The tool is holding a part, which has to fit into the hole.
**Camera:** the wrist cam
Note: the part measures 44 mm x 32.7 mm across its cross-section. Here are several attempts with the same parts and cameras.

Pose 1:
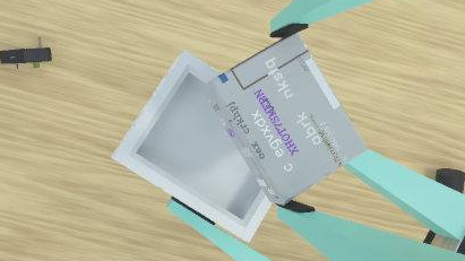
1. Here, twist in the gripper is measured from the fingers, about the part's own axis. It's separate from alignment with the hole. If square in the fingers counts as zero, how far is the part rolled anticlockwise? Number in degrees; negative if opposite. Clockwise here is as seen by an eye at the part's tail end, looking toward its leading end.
29
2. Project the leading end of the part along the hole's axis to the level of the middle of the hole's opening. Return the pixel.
(264, 122)
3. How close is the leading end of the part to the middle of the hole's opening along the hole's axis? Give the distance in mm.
Hard to tell when looking along the axis: probably 1 to 22 mm. A side view would help.

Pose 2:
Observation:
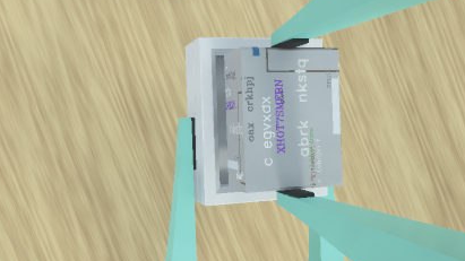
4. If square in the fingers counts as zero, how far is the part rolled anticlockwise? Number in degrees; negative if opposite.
0
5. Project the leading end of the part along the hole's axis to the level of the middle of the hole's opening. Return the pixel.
(266, 119)
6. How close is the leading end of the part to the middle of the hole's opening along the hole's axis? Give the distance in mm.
5.1 mm

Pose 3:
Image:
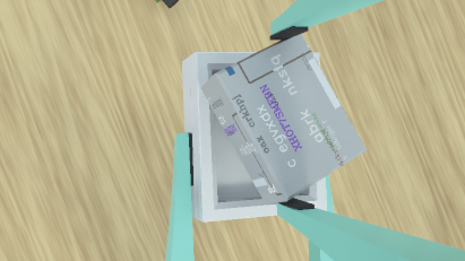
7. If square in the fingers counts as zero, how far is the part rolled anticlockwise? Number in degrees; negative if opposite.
25
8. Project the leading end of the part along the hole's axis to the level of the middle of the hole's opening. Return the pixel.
(267, 124)
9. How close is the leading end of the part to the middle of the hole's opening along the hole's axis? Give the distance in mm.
4.1 mm

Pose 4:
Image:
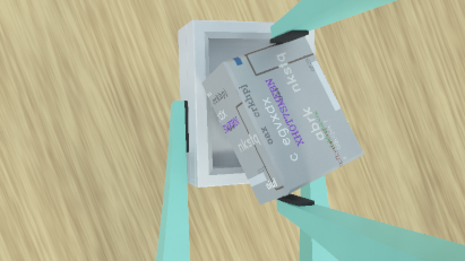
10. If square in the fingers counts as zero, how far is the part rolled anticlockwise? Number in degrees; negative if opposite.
19
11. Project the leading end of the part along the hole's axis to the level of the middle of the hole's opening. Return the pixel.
(259, 127)
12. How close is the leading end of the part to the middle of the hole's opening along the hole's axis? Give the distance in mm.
8.2 mm

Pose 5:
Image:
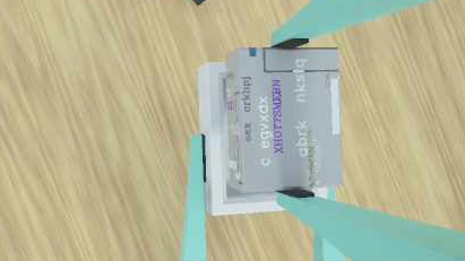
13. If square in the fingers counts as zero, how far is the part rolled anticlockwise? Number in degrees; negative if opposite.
0
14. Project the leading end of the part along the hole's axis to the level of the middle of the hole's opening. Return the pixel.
(257, 119)
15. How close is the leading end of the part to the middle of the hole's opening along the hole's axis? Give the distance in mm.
21.0 mm

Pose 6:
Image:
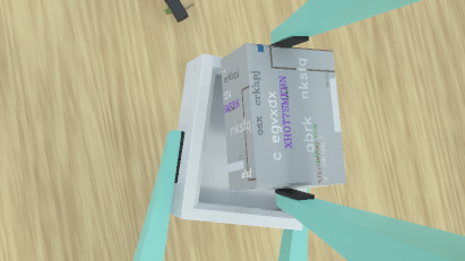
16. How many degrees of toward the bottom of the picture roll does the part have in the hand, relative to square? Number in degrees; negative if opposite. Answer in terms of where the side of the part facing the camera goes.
-3
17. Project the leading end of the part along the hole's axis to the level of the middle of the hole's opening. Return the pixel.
(256, 126)
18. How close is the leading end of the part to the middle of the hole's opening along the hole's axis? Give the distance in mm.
9.8 mm

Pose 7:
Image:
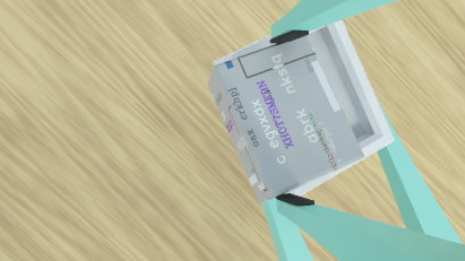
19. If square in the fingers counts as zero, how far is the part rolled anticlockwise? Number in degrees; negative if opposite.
19
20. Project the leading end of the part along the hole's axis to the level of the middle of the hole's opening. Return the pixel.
(267, 126)
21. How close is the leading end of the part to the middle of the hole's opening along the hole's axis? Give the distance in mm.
8.1 mm

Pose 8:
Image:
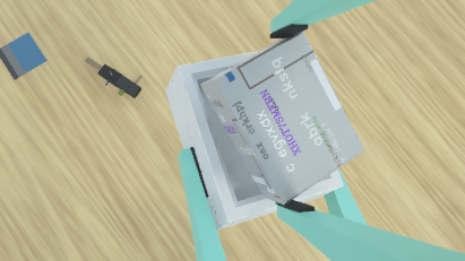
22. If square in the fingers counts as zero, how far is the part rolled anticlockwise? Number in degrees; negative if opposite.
28
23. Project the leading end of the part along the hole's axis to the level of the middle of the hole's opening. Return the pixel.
(262, 125)
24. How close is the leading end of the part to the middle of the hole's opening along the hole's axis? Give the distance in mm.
8.5 mm
